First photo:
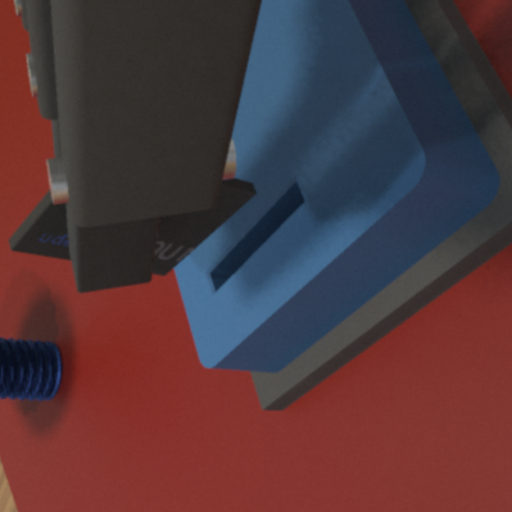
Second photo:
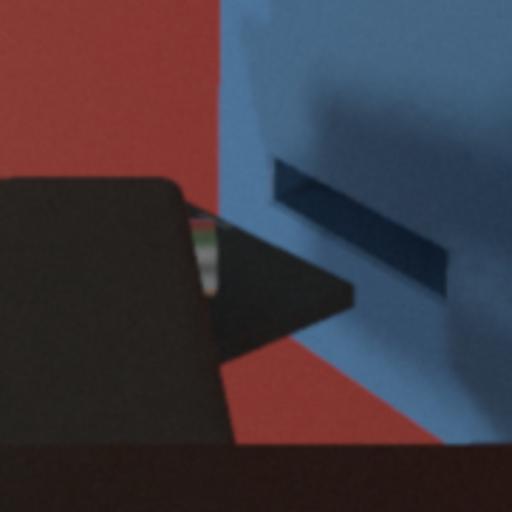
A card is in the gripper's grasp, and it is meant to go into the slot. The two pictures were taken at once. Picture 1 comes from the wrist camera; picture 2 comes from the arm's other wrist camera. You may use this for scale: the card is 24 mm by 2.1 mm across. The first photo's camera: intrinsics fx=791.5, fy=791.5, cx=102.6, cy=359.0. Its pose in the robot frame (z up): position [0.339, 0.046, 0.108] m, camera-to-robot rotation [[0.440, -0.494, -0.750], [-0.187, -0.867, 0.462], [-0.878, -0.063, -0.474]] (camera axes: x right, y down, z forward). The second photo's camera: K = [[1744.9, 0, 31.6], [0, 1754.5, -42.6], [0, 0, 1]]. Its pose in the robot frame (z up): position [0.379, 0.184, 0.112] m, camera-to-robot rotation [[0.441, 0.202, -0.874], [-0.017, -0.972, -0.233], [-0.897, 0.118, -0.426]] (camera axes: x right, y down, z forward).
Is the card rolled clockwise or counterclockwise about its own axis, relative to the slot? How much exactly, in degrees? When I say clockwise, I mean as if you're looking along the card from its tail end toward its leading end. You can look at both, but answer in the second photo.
clockwise, 1°
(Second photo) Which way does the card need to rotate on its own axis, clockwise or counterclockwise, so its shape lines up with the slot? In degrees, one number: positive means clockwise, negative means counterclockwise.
-1
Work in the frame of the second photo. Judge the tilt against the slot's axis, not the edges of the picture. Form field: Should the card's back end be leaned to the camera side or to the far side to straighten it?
The back end should be leaned 5° to the far side.
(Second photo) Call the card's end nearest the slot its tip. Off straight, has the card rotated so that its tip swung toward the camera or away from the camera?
Away from the camera
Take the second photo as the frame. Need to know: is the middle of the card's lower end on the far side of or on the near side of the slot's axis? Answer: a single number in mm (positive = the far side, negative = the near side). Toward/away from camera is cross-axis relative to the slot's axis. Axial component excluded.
0
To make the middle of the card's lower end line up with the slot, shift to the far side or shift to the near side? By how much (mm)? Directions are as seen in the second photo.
0 mm
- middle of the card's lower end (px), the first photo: [207, 232]
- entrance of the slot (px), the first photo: [251, 239]
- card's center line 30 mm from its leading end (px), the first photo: [59, 200]
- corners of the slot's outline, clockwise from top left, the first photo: [294, 180], [302, 201], [213, 292], [207, 272]
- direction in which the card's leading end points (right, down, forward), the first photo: [0.80, 0.06, 0.60]
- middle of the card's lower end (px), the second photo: [261, 247]
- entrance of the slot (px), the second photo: [350, 224]
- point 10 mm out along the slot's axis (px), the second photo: [257, 244]
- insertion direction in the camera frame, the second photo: [0.90, -0.12, 0.43]
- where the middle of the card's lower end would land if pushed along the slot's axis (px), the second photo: [351, 227]
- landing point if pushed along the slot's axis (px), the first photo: [252, 240]
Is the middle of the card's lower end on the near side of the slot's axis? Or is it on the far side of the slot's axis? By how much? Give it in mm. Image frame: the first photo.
0 mm
